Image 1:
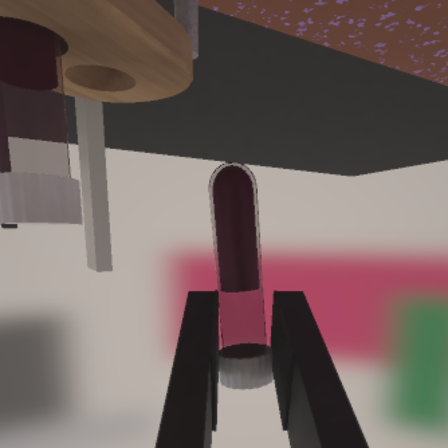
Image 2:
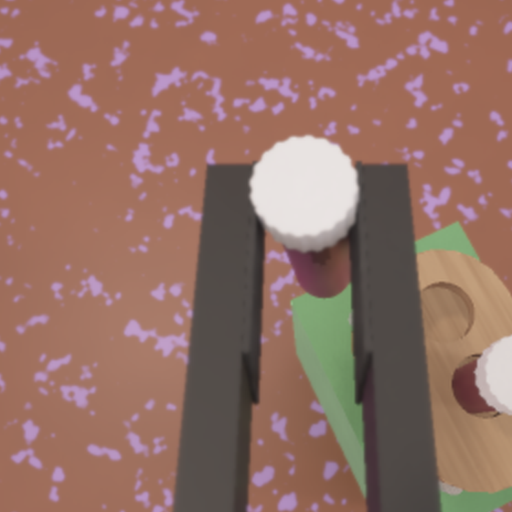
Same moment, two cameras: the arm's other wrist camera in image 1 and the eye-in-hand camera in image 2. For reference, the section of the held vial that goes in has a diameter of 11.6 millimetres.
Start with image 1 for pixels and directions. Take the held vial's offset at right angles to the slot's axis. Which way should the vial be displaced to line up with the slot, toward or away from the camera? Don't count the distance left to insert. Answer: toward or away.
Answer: toward
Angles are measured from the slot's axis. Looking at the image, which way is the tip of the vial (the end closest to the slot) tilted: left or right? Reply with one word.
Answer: left
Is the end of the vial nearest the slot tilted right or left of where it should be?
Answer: left
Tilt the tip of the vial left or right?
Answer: Right
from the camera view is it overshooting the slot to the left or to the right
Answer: to the right
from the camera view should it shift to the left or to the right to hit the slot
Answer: to the left
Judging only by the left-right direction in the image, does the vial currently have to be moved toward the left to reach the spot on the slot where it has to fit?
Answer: Yes
